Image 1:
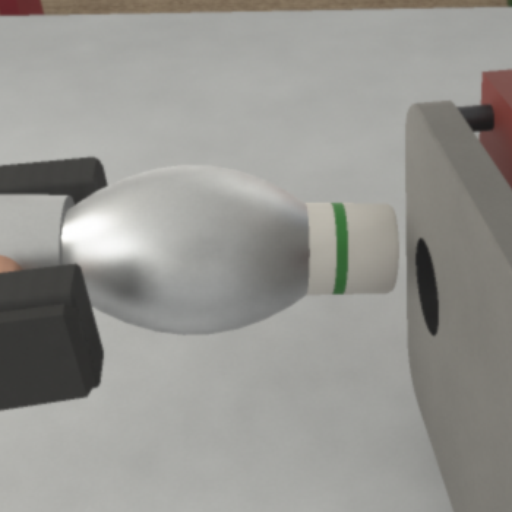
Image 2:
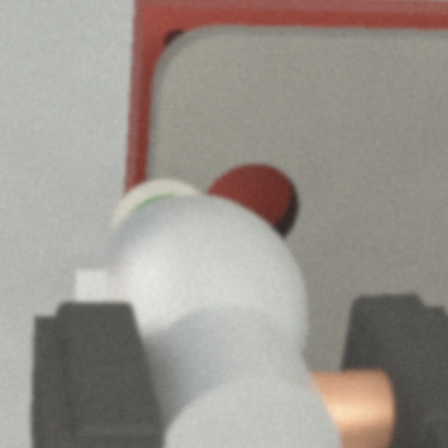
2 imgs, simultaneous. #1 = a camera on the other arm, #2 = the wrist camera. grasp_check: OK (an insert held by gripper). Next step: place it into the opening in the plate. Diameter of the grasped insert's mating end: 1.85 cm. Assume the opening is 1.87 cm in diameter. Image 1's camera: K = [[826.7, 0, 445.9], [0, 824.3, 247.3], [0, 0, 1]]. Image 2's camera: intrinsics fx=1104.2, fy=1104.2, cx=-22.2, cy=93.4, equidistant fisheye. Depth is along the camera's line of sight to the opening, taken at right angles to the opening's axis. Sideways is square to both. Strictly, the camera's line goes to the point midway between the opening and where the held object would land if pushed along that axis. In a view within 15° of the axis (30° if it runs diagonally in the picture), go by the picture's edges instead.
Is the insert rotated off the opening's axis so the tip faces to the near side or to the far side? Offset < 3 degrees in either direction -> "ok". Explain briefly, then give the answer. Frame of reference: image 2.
If it were straight, the insert would be seen about 27° from end-on
It's seen about 20° from end-on
Its back end leans 27 - 20 = 7° to the near side, so its tip points to the far side
Answer: Far side
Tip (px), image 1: (390, 248)
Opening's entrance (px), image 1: (426, 286)
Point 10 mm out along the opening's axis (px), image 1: (374, 294)
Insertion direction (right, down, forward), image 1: [0.97, -0.13, 0.22]
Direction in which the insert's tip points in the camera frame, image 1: [0.97, -0.01, 0.26]
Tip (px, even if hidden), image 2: (161, 227)
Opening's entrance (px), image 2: (250, 210)
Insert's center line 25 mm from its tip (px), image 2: (181, 278)
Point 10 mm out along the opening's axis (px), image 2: (263, 234)
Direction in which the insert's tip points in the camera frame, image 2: [0.03, -0.20, 0.98]
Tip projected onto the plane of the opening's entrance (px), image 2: (158, 219)
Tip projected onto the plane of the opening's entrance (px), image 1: (407, 246)

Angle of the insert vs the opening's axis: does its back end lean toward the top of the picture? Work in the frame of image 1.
Yes

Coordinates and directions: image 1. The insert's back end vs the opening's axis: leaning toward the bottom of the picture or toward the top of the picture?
Up
